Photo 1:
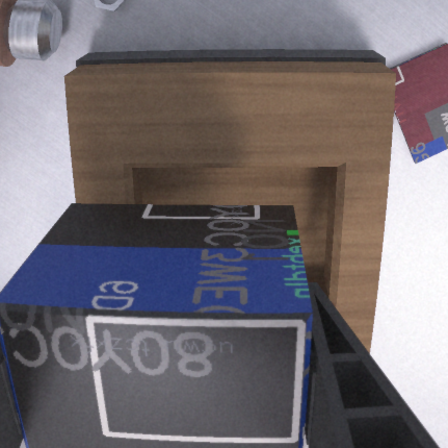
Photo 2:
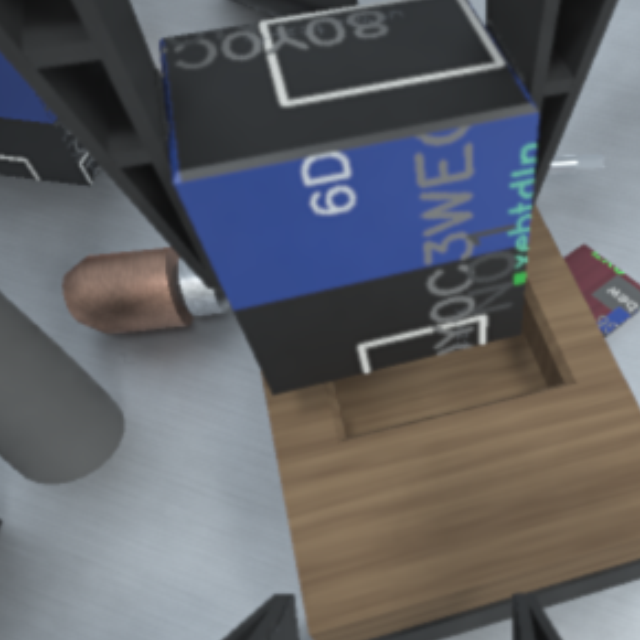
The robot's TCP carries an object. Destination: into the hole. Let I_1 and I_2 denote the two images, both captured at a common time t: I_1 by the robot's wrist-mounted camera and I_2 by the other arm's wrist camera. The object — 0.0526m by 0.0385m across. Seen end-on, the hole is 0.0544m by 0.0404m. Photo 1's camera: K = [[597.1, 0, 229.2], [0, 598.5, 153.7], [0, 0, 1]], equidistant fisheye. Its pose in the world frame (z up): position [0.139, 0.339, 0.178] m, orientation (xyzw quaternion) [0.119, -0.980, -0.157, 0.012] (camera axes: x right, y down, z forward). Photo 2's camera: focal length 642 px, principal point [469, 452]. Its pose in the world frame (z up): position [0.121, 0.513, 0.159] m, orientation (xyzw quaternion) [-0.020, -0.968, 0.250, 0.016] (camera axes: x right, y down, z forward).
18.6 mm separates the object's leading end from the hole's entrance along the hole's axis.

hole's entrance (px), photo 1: [235, 240]
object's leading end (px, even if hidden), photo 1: [183, 276]
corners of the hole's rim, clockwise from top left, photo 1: [130, 170], [338, 169], [329, 301], [141, 302]
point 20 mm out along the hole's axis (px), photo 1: [234, 276]
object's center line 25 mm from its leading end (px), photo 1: [170, 331]
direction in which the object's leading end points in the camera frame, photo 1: [0.04, -0.27, 0.96]
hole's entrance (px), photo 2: [435, 340]
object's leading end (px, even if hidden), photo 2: [380, 302]
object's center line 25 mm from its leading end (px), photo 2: [362, 207]
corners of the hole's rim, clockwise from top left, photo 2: [313, 304], [512, 262], [566, 378], [345, 432]
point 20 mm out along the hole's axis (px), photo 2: [433, 283]
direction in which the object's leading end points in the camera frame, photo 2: [0.02, 0.52, 0.86]
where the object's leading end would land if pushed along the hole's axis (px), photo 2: [387, 354]
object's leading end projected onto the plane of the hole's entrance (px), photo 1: [189, 243]

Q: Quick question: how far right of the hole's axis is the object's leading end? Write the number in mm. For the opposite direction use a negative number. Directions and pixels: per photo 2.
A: -12.2

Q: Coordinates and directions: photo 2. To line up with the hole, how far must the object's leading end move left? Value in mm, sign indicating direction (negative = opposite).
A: -12.2

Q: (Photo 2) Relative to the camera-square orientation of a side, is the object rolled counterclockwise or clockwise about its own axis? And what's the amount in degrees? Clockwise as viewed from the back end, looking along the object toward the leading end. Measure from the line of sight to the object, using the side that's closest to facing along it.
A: 5 degrees counterclockwise

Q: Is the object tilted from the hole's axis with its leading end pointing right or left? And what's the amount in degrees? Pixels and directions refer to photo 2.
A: 2 degrees right

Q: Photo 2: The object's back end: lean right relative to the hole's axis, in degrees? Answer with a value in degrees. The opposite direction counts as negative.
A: -2

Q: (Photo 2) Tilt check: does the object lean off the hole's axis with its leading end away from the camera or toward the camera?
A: toward

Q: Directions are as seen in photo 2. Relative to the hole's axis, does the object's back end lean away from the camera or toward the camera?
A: away

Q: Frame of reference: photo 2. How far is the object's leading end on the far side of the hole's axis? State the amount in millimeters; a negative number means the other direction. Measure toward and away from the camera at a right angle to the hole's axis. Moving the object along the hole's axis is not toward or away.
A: -3.2

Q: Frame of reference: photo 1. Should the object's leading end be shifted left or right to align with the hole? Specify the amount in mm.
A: 12.4 mm right
